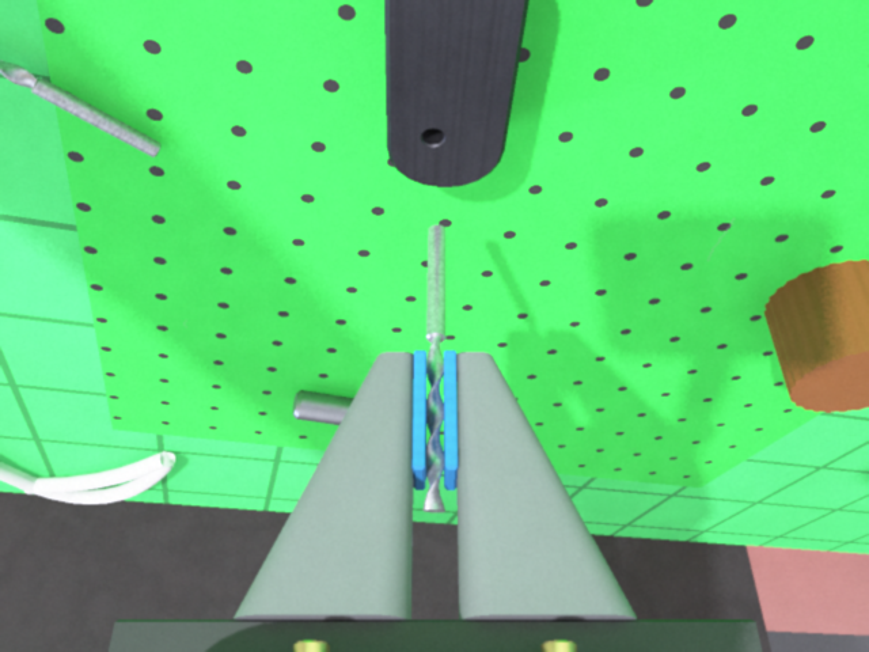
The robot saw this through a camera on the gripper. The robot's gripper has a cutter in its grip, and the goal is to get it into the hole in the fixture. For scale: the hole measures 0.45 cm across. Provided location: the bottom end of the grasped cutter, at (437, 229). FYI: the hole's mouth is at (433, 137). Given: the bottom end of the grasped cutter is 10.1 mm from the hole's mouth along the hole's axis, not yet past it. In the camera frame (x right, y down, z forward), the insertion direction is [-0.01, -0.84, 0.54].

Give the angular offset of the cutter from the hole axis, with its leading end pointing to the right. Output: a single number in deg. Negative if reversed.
+1

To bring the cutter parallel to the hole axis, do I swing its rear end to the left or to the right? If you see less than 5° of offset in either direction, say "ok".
ok

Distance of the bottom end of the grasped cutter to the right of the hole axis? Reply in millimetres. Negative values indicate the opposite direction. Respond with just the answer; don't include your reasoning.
+0.5

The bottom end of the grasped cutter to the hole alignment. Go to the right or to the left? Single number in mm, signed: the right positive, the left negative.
-0.5

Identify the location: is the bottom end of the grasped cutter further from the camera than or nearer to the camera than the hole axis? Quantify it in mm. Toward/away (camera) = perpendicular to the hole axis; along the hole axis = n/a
further, 16.4 mm

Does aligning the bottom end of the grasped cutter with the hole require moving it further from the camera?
no
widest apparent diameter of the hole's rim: 22 px
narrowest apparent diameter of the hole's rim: 17 px
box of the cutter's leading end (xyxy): [428, 223, 445, 234]
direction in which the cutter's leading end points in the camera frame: [0.01, -0.84, 0.54]
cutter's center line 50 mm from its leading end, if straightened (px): (441, 447)
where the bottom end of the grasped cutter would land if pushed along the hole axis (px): (436, 193)
